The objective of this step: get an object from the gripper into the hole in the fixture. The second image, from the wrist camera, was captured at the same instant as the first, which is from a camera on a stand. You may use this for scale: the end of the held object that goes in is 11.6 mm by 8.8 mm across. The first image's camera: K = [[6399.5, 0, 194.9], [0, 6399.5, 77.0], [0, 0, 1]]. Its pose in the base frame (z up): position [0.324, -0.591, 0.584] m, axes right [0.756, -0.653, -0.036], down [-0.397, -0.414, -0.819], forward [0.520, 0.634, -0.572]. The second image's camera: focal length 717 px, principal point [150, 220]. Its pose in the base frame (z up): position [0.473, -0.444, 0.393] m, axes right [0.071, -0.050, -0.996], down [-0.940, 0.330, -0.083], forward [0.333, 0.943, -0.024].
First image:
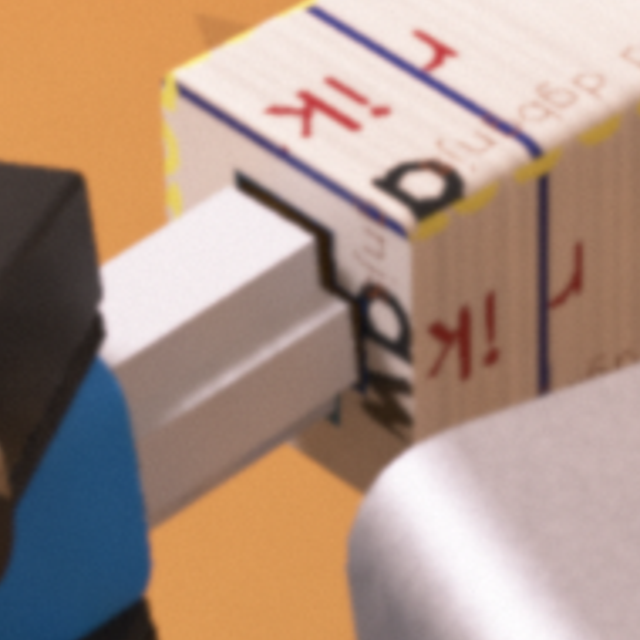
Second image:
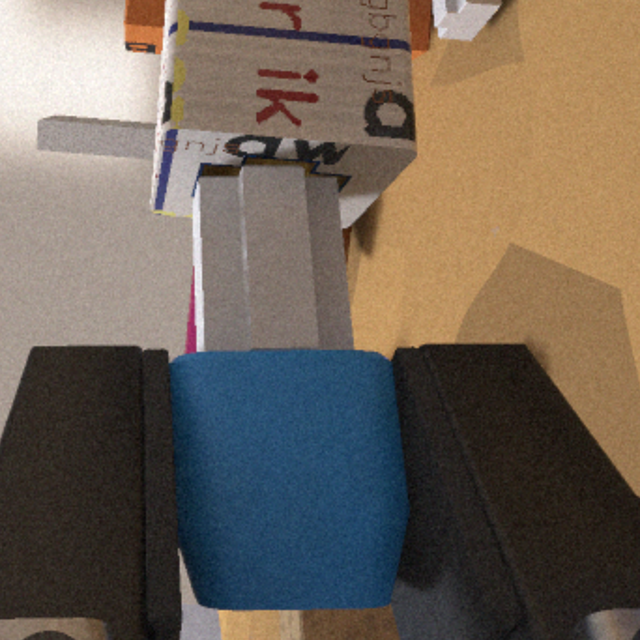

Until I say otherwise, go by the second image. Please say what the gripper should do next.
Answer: Tilt the object's rear end 4.5 degrees to the left, pivoting on its leading end. Shift the object 0.6 mm to the right and 0.7 mm further from the camera. Then push it straight in.
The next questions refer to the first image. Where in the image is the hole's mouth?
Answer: [288, 298]
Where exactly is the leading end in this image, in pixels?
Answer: [285, 296]
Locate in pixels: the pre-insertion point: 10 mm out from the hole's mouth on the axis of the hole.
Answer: [143, 378]
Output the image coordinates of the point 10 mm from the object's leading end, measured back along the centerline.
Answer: [142, 389]
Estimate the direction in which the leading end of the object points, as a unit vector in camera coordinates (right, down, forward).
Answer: [0.75, -0.46, 0.47]
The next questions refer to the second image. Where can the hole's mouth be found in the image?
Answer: [267, 186]
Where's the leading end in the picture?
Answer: [260, 189]
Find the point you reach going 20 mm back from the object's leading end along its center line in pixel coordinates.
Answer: [276, 425]
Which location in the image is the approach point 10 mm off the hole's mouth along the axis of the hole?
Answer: [265, 296]
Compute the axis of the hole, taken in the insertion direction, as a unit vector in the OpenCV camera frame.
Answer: [0.07, -0.94, 0.33]
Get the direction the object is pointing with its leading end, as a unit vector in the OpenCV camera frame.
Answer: [-0.01, -0.94, 0.33]
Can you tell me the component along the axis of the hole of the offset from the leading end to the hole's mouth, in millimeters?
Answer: 0.6 mm
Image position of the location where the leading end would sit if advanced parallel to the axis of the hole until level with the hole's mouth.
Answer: [261, 183]
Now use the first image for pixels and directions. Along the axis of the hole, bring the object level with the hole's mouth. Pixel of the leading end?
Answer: [294, 292]
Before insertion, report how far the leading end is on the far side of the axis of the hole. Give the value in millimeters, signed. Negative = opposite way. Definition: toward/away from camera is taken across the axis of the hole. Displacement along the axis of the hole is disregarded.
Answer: -0.9
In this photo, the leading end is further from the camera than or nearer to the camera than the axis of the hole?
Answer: nearer
